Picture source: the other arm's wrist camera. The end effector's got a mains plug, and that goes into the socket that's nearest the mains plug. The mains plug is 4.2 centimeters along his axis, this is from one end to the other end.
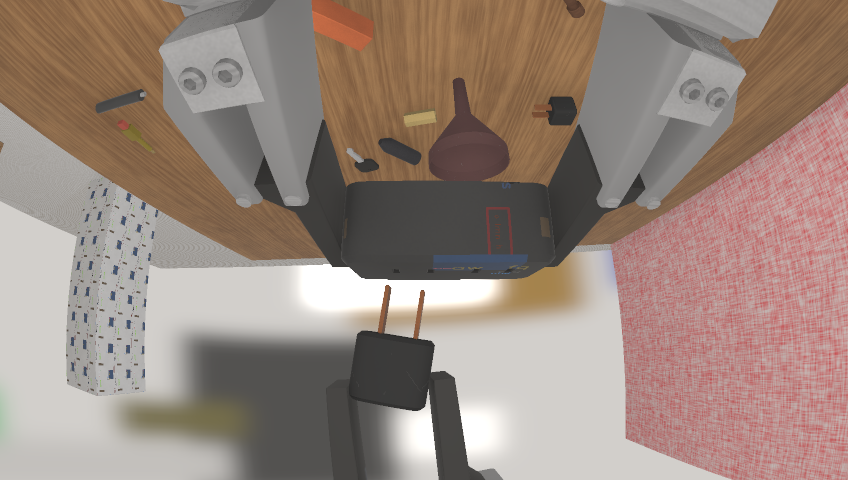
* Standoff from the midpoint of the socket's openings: 6.3 mm
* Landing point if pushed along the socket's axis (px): (406, 271)
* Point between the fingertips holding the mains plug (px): (390, 380)
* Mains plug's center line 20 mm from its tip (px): (397, 342)
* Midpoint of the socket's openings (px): (413, 271)
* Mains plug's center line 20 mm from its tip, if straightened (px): (405, 343)
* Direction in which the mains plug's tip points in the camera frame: [0.15, -0.95, 0.26]
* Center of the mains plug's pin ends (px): (405, 288)

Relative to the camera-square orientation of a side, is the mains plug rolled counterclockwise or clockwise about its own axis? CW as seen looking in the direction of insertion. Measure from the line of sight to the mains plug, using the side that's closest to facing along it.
Counterclockwise

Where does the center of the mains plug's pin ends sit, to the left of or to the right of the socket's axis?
Left

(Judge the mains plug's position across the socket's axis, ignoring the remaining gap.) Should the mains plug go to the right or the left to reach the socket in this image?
The right

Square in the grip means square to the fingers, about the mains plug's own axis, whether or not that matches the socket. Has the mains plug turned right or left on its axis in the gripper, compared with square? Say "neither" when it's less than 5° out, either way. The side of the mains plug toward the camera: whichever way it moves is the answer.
Left

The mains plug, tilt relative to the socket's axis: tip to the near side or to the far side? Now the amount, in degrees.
1° to the near side

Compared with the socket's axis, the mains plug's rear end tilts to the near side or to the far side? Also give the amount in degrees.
1° to the far side

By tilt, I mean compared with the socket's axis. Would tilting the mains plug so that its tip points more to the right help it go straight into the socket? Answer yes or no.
no

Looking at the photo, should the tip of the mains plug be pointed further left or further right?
It should be pointed further left.
